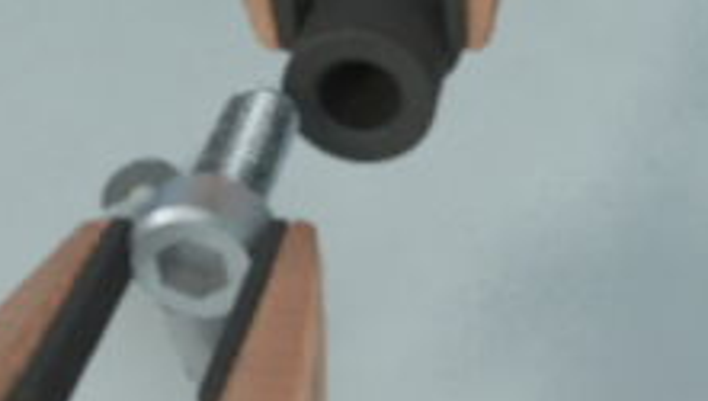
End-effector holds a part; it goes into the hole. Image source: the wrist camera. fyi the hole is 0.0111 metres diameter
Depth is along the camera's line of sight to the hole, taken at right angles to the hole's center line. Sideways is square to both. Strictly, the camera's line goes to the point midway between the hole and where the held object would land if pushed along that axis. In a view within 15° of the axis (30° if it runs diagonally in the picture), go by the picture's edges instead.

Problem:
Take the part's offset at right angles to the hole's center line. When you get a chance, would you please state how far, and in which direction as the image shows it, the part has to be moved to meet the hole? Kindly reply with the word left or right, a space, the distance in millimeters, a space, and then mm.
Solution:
right 10.6 mm
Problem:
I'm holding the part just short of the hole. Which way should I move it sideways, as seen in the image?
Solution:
Right.
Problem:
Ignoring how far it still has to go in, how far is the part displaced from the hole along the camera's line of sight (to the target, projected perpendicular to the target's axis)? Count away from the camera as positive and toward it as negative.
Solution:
+5.4 mm
